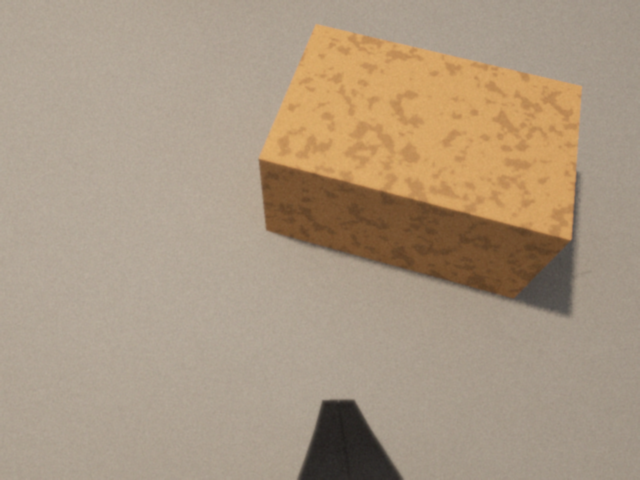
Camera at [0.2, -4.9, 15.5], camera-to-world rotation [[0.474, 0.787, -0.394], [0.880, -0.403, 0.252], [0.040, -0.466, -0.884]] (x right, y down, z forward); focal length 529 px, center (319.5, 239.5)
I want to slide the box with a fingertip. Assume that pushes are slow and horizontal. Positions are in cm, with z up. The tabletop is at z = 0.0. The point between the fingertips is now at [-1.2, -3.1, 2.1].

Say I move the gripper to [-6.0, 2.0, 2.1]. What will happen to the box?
It slides along with almost no turn.
